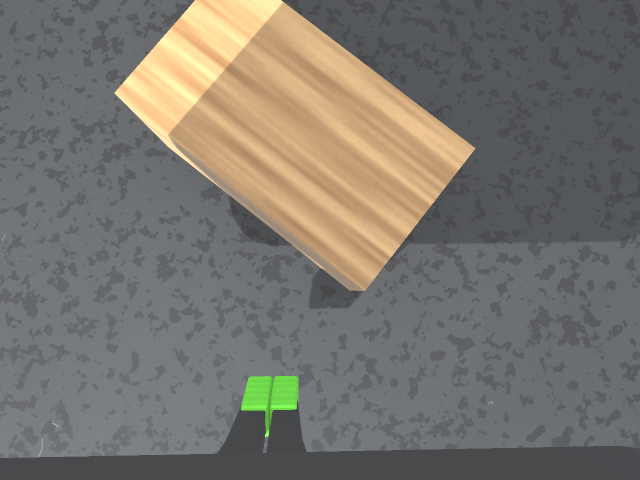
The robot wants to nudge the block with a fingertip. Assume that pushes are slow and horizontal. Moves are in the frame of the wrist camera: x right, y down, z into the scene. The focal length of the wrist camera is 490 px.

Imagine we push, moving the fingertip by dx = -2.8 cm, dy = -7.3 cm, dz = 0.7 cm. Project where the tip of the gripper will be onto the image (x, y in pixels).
(174, 113)

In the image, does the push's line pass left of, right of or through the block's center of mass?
Left of it

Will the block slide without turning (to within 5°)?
No

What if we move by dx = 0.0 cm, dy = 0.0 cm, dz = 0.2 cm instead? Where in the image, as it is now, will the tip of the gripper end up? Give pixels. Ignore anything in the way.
(274, 387)

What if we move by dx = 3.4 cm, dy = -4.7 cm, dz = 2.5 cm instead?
(391, 212)

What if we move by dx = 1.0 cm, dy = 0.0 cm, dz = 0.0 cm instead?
(314, 389)

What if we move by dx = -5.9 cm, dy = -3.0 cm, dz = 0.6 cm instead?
(57, 269)

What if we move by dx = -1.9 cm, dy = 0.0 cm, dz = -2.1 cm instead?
(174, 420)

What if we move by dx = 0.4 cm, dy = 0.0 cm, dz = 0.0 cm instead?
(287, 390)

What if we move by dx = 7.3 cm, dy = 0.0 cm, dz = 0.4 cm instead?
(550, 385)
